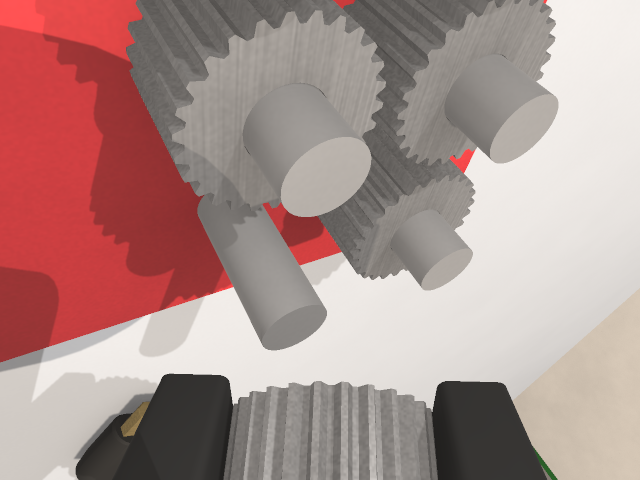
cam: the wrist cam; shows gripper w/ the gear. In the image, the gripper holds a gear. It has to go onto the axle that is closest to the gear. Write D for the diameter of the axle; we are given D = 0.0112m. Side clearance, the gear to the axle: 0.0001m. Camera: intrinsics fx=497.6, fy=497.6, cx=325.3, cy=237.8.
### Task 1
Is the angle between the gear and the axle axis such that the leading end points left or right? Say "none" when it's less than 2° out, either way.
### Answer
right

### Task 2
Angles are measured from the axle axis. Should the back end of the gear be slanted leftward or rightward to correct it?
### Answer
It should be slanted rightward.

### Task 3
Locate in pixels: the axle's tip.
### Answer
(295, 328)

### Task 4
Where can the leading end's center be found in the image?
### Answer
(332, 415)

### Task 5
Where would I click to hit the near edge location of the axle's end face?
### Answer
(287, 313)

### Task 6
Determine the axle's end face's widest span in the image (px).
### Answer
73

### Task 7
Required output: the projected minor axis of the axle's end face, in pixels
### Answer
31

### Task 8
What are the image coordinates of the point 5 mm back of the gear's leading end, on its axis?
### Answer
(331, 453)

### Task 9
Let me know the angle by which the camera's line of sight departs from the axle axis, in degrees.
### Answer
65

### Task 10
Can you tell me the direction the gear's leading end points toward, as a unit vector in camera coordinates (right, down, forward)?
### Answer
[0.03, -0.81, 0.58]

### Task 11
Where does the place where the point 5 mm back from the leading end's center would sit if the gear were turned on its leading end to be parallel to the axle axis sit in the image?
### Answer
(349, 448)

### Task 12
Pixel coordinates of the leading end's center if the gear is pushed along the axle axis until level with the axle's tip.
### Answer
(288, 335)
